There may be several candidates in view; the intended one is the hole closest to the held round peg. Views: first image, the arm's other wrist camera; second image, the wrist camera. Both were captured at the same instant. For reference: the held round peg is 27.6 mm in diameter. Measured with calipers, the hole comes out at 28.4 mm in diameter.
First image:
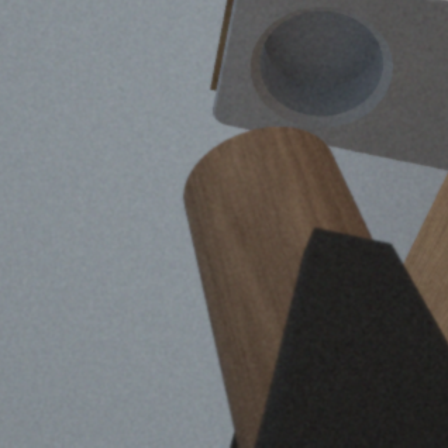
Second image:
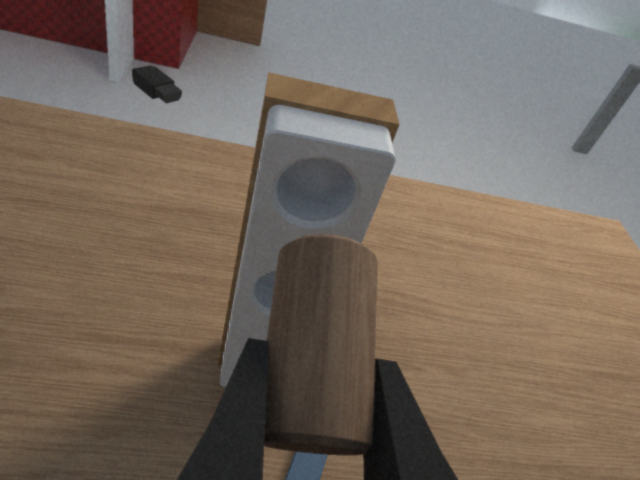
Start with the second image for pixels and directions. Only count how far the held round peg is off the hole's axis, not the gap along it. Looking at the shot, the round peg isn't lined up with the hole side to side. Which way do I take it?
Left

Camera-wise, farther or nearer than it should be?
Nearer

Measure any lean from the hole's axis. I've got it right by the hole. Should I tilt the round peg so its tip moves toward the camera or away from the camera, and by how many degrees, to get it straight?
Tip away from the camera, 18°

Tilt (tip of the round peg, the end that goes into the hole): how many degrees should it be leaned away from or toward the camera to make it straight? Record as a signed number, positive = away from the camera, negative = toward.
18°

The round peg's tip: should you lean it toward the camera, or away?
away

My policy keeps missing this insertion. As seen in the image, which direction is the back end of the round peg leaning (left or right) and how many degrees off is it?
Left, 6 degrees

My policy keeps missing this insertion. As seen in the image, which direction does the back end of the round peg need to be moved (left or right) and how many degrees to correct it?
Right, 6 degrees

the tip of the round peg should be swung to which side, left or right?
left
